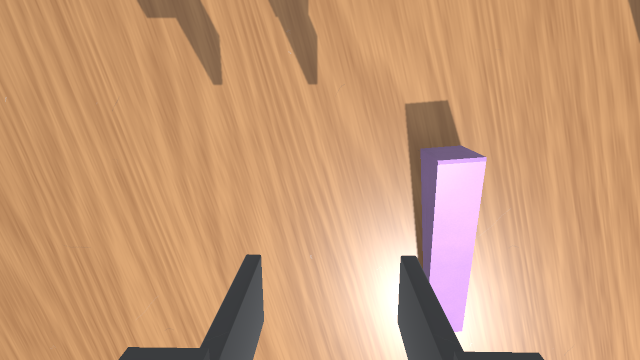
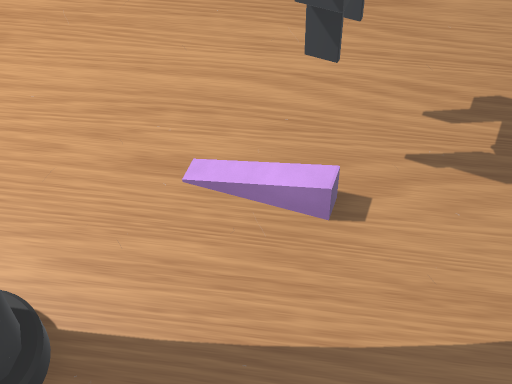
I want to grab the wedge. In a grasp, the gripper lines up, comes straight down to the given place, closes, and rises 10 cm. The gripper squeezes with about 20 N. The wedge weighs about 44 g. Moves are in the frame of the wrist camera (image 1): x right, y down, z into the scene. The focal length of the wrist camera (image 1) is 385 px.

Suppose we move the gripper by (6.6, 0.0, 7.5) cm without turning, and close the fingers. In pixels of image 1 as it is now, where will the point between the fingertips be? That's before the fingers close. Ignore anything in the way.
(457, 246)

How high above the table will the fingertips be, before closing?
2.9 cm

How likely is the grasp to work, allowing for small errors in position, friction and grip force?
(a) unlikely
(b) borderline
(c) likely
a

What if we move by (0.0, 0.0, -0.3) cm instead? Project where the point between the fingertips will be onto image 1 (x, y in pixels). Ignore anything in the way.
(330, 291)

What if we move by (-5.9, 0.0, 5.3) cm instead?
(196, 254)

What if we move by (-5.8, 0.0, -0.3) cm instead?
(140, 290)

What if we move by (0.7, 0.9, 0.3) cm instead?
(353, 315)

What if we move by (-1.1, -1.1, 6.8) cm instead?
(304, 226)

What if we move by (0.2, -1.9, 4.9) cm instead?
(331, 213)

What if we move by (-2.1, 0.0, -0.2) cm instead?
(262, 290)
